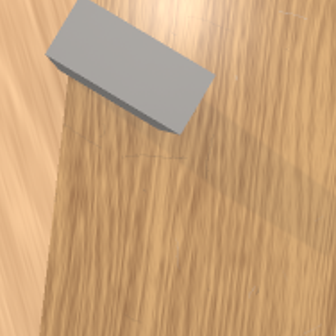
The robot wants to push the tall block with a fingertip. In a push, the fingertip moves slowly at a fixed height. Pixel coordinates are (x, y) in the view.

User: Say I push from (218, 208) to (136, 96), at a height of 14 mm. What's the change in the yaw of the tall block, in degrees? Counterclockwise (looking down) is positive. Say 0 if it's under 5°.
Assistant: 0
